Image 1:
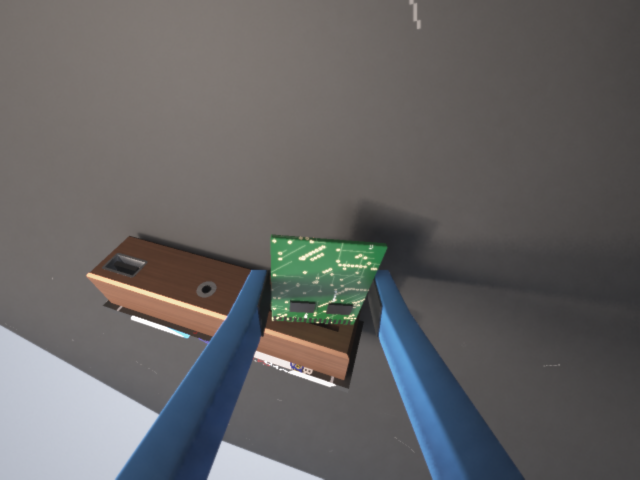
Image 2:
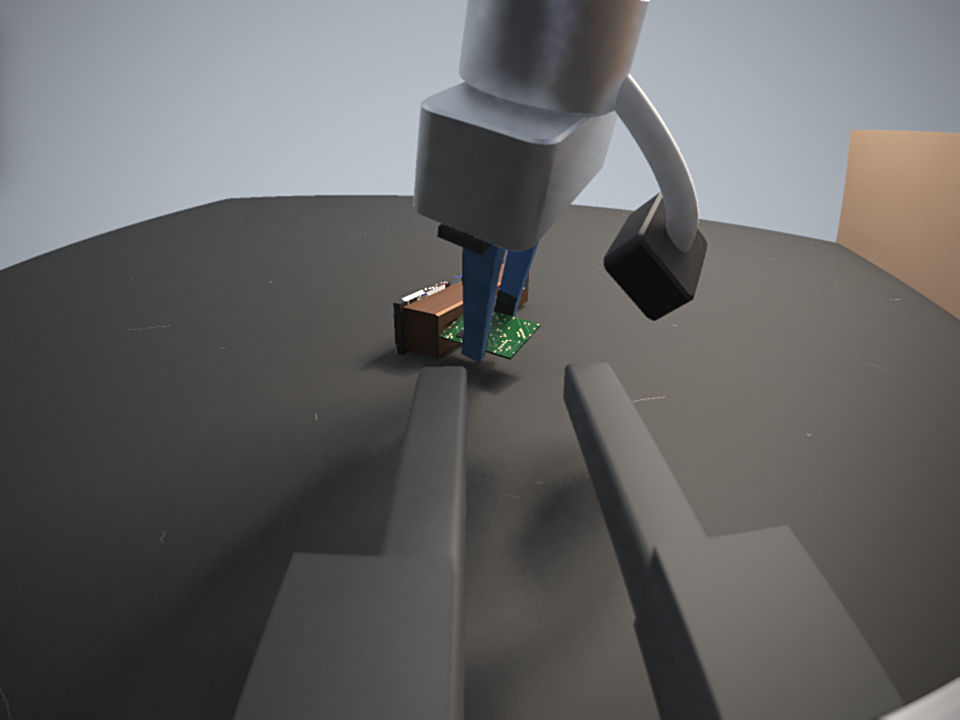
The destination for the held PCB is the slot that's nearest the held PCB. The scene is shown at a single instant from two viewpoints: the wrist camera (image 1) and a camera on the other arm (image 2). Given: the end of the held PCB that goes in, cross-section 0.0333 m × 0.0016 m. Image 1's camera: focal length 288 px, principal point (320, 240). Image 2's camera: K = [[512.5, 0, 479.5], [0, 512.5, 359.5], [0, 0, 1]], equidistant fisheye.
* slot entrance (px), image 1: (299, 317)
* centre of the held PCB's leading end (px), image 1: (313, 321)
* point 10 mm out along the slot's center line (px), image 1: (298, 304)
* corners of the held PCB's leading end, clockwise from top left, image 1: (272, 316), (352, 321), (353, 324), (271, 320)
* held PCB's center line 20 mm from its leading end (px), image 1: (318, 295)
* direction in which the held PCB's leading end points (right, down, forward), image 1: [-0.11, 0.67, 0.74]
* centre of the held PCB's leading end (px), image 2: (456, 321)
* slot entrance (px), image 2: (459, 319)
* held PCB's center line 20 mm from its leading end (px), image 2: (482, 328)
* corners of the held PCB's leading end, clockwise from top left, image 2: (439, 335), (471, 305), (472, 308), (439, 337)
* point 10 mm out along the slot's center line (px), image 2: (473, 322)
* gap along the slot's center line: 1.7 mm
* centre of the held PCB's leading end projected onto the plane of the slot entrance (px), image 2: (453, 320)
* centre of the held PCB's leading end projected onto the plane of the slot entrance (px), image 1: (313, 322)
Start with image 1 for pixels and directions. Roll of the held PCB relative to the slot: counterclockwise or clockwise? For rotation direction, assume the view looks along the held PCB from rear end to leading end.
counterclockwise
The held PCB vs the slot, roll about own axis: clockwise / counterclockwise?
counterclockwise
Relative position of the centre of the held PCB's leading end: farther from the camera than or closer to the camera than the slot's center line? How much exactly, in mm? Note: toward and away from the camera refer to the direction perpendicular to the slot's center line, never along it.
2.9 mm closer
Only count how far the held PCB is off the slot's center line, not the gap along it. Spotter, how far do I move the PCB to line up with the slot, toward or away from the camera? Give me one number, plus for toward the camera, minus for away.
-2.9 mm
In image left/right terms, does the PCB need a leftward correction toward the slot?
Yes
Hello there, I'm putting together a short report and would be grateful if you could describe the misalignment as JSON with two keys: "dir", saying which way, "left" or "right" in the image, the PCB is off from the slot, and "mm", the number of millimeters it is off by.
{"dir": "right", "mm": 5.6}
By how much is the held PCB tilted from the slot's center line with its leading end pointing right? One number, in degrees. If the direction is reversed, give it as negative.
-5.2
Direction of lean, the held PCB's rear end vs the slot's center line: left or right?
right
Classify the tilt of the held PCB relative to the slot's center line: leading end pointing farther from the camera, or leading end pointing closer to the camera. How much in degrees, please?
1.6° farther
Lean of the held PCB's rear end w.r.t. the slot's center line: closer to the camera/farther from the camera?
closer
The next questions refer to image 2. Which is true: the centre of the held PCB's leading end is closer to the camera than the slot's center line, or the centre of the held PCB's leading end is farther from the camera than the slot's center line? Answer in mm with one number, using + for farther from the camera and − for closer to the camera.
-6.1
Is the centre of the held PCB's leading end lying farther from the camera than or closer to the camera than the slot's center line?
closer
